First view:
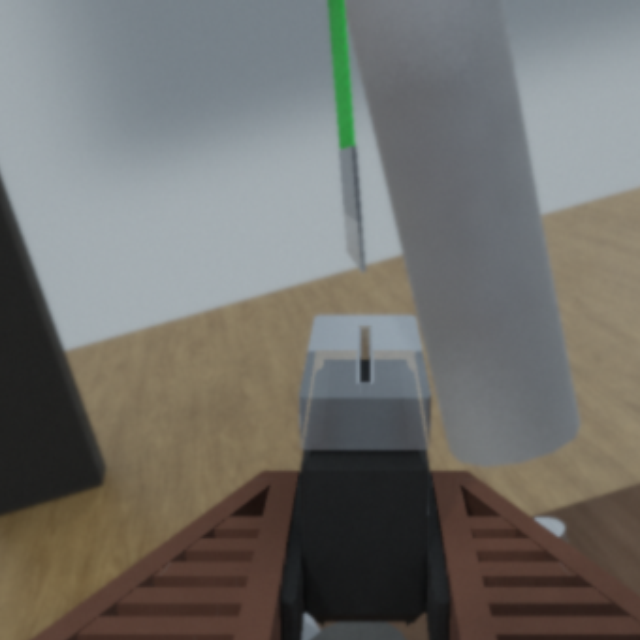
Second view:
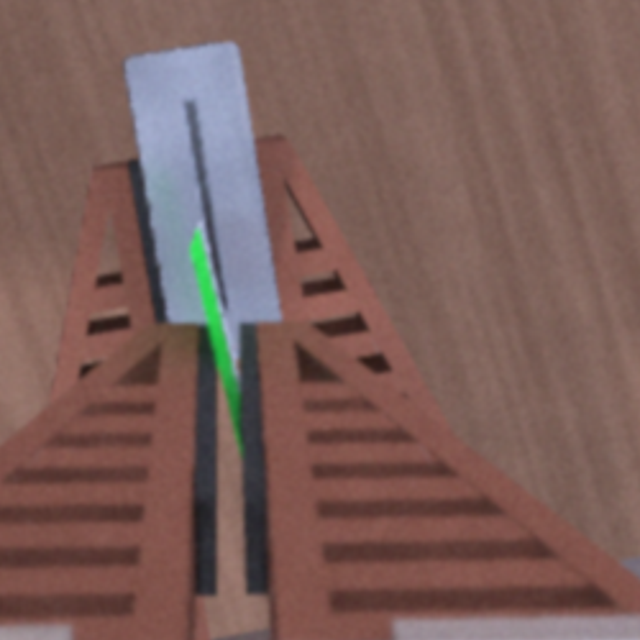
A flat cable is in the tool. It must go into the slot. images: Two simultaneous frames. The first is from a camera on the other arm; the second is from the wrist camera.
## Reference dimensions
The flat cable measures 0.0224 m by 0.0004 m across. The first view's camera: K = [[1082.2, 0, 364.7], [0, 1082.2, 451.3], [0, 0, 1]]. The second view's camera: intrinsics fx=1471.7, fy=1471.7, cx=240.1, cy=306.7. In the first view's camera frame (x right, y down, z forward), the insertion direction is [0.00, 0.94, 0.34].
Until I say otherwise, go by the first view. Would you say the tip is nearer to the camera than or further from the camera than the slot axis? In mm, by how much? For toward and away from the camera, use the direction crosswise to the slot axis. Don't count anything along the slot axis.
nearer, 11.1 mm
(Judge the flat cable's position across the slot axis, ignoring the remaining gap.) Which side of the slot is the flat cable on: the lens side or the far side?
the lens side
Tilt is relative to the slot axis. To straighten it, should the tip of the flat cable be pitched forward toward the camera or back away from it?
The tip should be pitched back away from the camera.
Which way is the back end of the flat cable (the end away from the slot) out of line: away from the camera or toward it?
Away from the camera
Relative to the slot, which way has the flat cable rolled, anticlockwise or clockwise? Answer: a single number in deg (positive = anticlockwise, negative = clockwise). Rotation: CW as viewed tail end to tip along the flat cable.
4
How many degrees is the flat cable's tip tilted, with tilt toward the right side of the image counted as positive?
4°
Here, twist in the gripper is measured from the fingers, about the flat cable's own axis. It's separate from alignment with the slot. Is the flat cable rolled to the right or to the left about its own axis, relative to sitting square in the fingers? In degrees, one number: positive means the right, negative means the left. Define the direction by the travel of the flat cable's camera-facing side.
13
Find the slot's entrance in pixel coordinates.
(365, 351)
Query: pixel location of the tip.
(355, 260)
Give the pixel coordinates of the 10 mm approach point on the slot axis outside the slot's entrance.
(365, 256)
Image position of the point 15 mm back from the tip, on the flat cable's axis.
(342, 89)
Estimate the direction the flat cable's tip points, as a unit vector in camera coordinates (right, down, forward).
[0.08, 0.96, 0.26]
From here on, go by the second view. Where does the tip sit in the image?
(225, 329)
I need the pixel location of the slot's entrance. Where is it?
(207, 208)
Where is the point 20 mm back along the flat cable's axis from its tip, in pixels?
(225, 358)
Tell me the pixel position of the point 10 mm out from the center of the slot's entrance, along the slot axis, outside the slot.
(215, 219)
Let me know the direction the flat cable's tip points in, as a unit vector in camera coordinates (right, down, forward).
[-0.01, -0.11, 0.99]
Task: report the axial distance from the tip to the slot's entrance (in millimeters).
11.5 mm
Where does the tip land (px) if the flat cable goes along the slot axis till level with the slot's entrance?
(216, 309)
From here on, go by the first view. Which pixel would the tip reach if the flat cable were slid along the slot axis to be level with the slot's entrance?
(355, 380)
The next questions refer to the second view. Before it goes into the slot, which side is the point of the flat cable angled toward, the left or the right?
It's angled toward the right.
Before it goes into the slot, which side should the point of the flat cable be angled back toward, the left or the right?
It should be angled back toward the left.
